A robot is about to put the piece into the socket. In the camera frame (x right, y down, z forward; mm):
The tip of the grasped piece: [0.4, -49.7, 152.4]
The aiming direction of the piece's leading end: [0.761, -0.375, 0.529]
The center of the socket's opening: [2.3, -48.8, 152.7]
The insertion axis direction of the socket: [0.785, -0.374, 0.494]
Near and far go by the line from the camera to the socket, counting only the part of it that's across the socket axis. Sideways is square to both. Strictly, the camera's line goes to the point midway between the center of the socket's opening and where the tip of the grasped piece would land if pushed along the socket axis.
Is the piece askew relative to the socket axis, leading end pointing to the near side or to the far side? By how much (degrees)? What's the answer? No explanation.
Far side, 2 degrees
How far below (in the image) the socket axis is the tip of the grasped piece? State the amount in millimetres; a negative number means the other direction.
-1.4
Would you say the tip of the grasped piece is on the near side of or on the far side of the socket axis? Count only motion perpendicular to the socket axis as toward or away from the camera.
Far side
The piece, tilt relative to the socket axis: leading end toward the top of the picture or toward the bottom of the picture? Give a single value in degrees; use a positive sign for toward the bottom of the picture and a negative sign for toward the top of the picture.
0
